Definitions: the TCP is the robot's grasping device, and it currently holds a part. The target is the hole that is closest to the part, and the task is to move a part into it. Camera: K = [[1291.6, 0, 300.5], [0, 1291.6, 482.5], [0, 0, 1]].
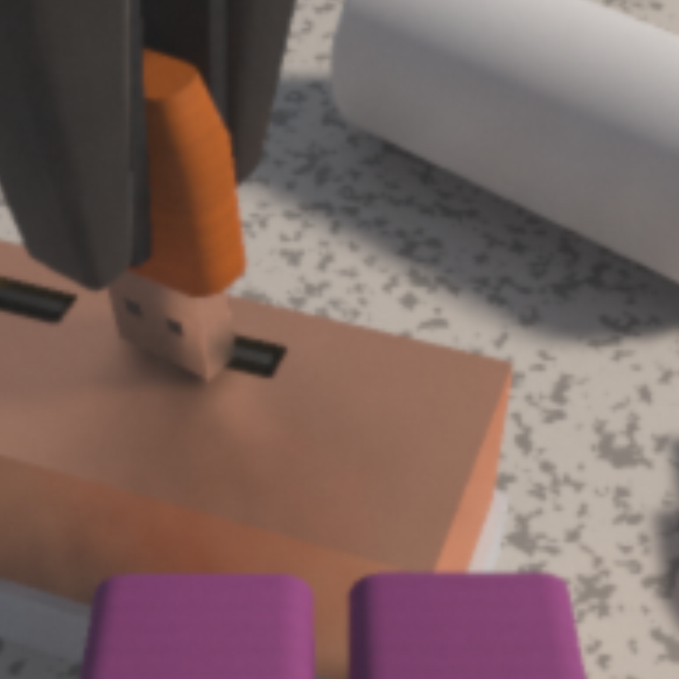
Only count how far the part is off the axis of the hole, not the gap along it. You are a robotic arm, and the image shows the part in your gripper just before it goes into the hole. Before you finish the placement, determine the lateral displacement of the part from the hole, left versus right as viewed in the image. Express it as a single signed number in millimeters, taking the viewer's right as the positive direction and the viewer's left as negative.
-4.5 mm

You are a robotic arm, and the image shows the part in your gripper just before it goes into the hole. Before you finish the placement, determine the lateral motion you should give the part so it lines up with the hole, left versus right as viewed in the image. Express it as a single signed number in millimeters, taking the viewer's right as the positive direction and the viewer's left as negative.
+4.5 mm

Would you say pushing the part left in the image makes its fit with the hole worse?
Yes

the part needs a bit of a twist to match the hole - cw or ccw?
ccw

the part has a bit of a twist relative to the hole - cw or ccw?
cw

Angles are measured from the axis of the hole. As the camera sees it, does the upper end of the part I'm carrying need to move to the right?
Yes
